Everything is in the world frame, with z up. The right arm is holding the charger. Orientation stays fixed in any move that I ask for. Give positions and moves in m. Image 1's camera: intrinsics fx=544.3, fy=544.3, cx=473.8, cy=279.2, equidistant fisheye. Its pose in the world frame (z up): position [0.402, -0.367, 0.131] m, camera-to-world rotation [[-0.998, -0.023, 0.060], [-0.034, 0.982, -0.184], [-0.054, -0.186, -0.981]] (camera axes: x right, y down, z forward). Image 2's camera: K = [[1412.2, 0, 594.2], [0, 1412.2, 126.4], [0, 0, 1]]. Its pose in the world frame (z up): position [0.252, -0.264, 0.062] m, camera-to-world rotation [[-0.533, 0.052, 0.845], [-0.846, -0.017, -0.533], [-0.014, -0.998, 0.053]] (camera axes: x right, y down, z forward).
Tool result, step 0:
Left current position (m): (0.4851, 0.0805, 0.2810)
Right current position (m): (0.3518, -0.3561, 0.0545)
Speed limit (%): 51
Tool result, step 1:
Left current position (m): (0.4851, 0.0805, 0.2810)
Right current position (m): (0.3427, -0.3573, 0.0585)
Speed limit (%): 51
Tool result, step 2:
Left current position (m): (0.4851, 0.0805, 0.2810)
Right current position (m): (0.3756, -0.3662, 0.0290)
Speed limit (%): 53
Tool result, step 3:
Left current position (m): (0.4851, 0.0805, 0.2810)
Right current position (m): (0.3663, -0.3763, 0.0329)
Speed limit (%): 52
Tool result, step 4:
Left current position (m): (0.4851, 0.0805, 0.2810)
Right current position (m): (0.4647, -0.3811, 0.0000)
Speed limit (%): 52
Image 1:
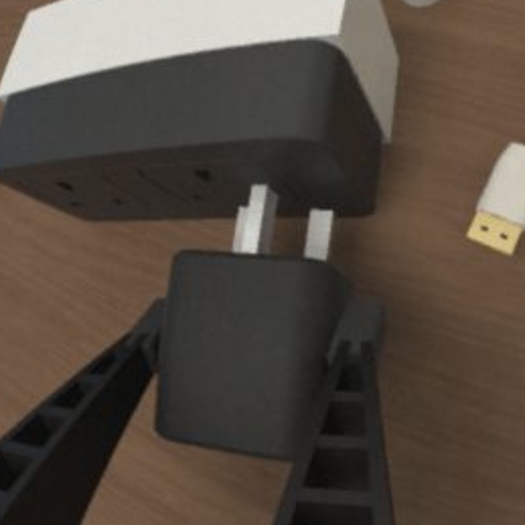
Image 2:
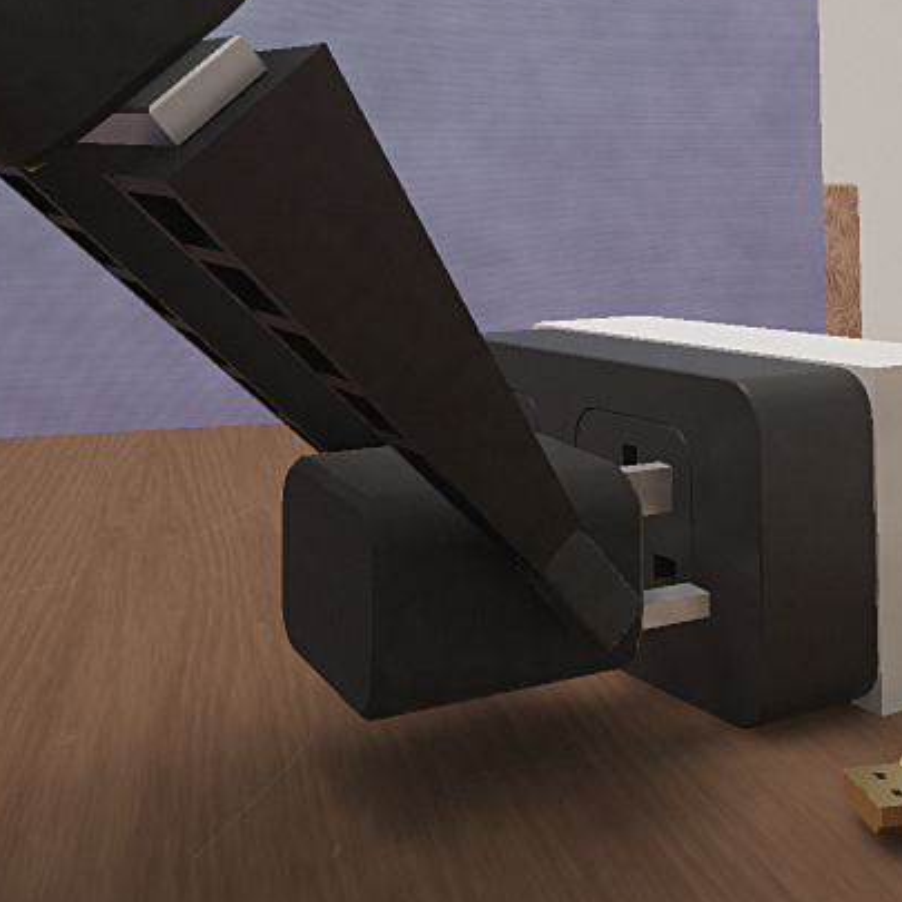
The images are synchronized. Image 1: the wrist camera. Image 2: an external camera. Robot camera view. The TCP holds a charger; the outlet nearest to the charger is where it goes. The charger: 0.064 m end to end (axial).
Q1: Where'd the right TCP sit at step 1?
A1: (0.3427, -0.3573, 0.0585)
